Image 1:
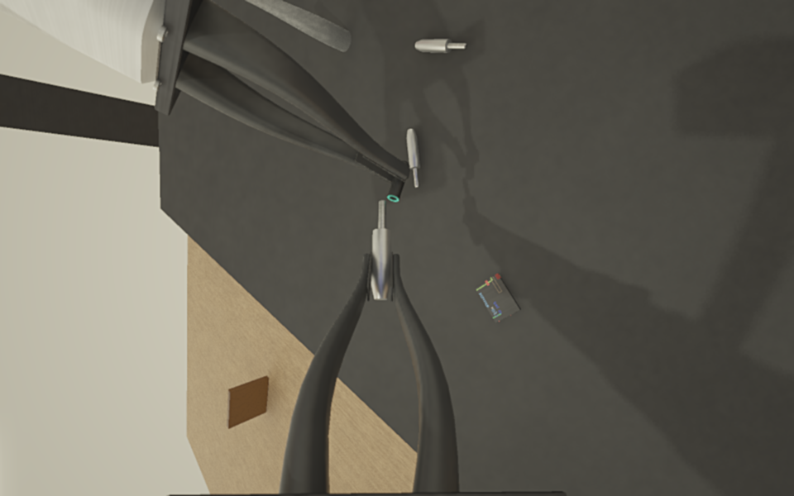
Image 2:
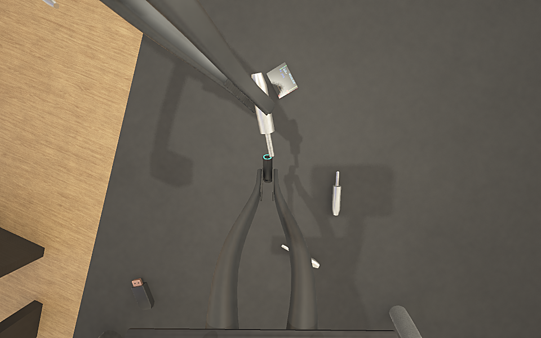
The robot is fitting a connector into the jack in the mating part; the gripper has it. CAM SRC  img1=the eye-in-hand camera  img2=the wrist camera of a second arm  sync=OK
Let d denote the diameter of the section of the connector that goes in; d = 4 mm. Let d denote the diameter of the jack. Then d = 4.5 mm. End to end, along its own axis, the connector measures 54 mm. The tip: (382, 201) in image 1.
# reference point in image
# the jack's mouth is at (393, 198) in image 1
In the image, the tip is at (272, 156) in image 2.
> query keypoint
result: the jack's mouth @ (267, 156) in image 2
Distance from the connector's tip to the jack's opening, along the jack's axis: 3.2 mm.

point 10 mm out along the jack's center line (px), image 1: (387, 214)
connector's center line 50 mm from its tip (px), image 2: (257, 80)
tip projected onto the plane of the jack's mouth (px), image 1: (384, 196)
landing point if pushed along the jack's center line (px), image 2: (272, 160)
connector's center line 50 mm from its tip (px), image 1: (381, 291)

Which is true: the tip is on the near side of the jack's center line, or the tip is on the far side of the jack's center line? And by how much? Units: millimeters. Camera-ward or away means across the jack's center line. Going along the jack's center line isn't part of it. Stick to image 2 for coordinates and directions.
near side, 3.9 mm

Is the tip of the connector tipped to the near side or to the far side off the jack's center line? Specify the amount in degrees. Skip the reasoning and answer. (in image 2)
near side, 13°

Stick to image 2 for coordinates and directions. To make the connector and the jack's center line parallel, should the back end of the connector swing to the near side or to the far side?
near side
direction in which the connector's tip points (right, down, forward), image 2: [0.17, 0.89, 0.43]

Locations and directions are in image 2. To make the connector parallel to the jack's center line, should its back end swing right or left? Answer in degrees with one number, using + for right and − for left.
9
